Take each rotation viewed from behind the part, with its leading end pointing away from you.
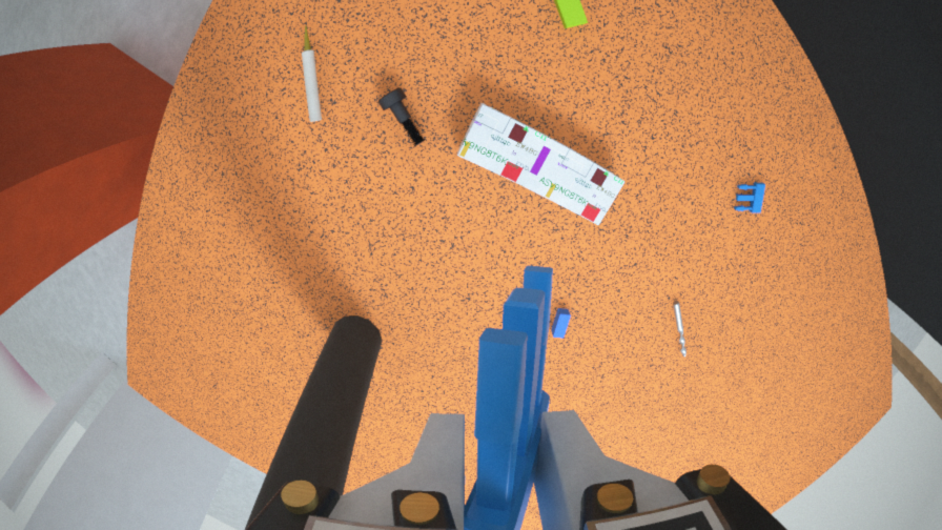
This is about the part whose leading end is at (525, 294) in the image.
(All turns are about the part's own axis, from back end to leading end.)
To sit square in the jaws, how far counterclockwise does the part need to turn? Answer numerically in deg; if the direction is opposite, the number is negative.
-18

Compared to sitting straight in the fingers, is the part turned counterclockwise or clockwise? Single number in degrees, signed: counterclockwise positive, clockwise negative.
18
